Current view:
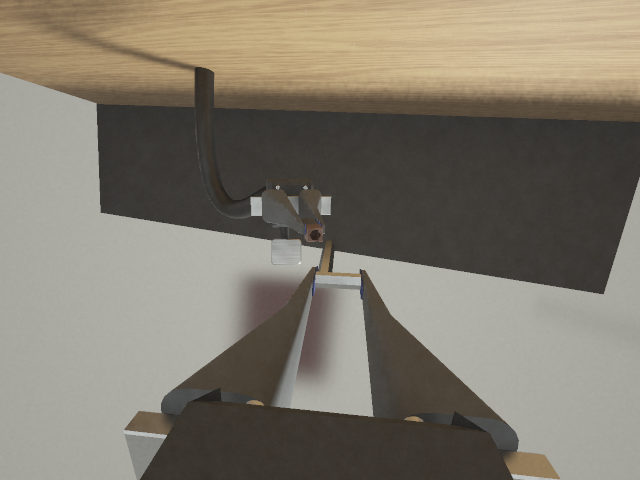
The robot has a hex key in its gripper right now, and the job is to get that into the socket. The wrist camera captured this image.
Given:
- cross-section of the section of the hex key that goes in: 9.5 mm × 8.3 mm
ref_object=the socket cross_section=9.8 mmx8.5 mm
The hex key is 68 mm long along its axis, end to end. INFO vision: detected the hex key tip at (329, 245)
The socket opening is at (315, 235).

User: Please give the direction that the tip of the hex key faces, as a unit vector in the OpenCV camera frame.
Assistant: [0.08, -0.31, 0.95]
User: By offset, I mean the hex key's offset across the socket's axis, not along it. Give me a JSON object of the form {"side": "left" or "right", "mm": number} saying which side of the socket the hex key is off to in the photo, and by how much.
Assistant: {"side": "right", "mm": 10}
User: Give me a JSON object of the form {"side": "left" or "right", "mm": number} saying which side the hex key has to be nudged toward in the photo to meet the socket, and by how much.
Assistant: {"side": "left", "mm": 10}
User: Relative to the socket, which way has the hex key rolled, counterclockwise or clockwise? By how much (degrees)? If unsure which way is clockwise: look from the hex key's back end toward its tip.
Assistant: 1 deg counterclockwise
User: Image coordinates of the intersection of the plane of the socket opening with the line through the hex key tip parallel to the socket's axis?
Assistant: (327, 243)
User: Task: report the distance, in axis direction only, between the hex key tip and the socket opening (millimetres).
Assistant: 5
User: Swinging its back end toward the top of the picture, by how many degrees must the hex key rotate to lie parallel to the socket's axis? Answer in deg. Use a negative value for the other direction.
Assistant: 1
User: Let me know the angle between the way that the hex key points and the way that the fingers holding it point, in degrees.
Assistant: 0
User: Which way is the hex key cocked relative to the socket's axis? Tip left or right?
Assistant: right
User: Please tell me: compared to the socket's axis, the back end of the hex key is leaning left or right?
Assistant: left
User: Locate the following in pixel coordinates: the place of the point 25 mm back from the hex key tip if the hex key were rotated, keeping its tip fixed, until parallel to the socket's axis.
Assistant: (338, 255)
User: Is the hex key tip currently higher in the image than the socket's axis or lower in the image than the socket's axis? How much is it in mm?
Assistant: 8 mm lower
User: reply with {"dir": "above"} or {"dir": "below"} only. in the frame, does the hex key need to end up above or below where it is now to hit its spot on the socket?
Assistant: {"dir": "above"}
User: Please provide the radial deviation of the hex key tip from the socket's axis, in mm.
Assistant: 13
